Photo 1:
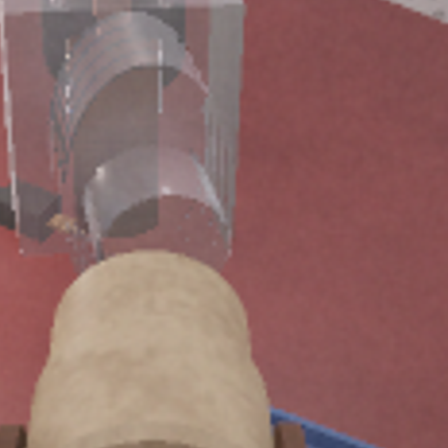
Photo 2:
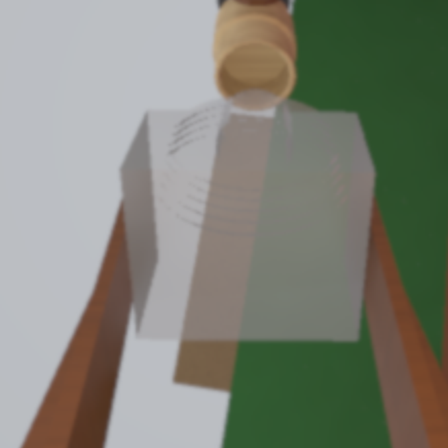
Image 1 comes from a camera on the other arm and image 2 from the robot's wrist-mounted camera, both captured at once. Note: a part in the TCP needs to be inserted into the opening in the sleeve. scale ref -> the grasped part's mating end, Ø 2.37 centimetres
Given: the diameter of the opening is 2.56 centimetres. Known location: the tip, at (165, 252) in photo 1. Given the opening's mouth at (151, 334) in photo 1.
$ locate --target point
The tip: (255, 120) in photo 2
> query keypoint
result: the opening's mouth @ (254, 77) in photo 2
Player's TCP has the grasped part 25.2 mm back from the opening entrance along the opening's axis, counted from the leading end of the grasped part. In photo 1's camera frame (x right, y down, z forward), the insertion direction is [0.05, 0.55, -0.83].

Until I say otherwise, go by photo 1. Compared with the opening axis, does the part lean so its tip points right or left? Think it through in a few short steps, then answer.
Tip at (165, 252)
50 mm back along its center line: (124, 125)
If it were straight, that would be at (162, 131)
The difference has a component of 38.6 px left
At about 4.81 px/mm, that's 38.6 / 4.81 = 8.0 mm
Its tail end leans asin(8.0 / 50) = 9° that way, so its tip points right
Answer: Right
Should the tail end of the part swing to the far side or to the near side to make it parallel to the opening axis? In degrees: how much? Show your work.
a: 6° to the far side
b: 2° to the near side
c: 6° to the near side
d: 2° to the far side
Tip at (165, 252)
50 mm back along its center line: (124, 125)
If it were straight, that would be at (162, 131)
The difference has a component of 7.9 px to the near side
At about 4.49 px/mm, that's 7.9 / 4.49 = 1.8 mm
Its tail end leans asin(1.8 / 50) = 2° that way, so its tip points to the far side
Answer: d
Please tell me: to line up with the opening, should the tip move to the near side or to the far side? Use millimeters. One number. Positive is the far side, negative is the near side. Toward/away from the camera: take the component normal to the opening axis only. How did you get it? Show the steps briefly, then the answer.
Photo 1: tip at (165, 252), opening at (151, 334)
Photo 2: tip at (255, 120), opening at (254, 77)
Let g be the gap along the axis, d the offset away from photo 1's camera, and s the offset to the right in photo 1
s ≈ 2.5 mm
In photo 1 it looks 14.0 mm out along the axis: 0.56 g - 0.83 d + 0.01 s = 14.0
In photo 2 it looks 0.0 mm across the axis (right is positive): 1.0 d - 0.03 s = 0.0
Solving: g = 25.1 mm, d = 0.1 mm
Answer: -0.1
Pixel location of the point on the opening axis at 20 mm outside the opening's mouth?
(151, 267)
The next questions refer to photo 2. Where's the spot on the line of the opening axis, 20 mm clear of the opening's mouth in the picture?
(255, 106)
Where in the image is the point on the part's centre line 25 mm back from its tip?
(253, 155)
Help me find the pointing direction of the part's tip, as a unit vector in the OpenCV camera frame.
[-0.02, -0.43, 0.90]
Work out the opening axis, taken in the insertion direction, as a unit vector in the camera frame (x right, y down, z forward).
[-0.05, -0.57, 0.82]
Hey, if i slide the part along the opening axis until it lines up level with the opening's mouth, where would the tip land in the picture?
(255, 83)
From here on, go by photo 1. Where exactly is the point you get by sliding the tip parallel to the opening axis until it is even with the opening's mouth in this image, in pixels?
(167, 334)
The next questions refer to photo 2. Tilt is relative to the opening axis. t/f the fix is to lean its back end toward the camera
false
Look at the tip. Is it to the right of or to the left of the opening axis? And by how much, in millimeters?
0.0 mm
